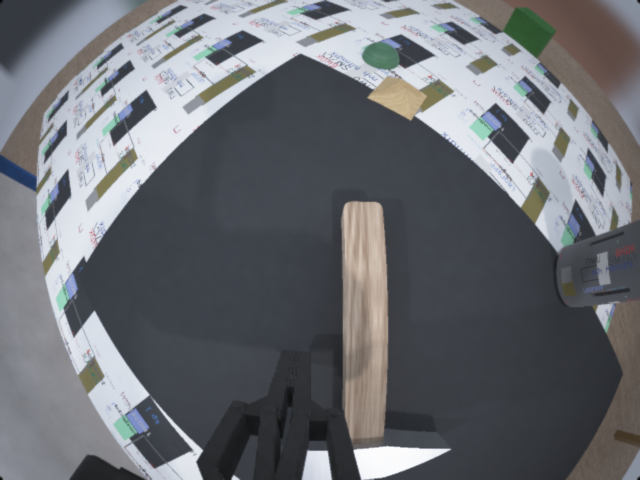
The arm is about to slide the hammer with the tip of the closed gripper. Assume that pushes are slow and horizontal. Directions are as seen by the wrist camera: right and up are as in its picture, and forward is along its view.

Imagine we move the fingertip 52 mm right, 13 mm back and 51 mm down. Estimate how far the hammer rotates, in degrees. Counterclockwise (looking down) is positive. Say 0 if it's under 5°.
-36

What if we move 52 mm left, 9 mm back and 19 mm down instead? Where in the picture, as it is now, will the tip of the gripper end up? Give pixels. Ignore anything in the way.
[218, 386]

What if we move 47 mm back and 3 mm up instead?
[287, 401]
